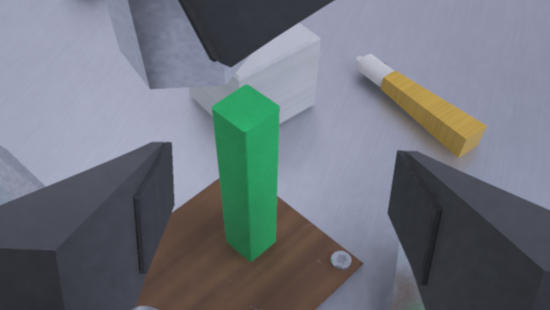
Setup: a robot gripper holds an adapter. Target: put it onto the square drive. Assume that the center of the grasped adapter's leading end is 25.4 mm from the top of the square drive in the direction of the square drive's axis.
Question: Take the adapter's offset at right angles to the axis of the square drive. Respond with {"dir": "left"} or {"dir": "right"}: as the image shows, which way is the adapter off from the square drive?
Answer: {"dir": "left"}
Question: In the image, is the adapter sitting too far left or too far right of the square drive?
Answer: Left
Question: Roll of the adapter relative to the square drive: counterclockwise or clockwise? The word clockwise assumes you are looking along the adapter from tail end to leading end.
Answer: counterclockwise
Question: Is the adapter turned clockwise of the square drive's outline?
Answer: No.
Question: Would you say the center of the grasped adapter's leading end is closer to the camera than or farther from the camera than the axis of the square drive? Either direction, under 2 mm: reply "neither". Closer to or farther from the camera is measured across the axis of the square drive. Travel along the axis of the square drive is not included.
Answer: closer
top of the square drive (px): (245,107)
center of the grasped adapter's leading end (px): (190,47)
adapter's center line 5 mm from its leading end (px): (186,25)
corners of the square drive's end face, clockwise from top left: (210,107), (246,83), (281,107), (244,132)
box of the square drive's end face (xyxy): [210, 83, 281, 132]
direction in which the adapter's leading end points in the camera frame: [0.04, 0.58, 0.81]
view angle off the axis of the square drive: 47°
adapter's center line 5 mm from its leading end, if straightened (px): (187,25)
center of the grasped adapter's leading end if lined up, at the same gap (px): (242,17)
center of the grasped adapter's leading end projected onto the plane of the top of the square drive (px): (202,136)
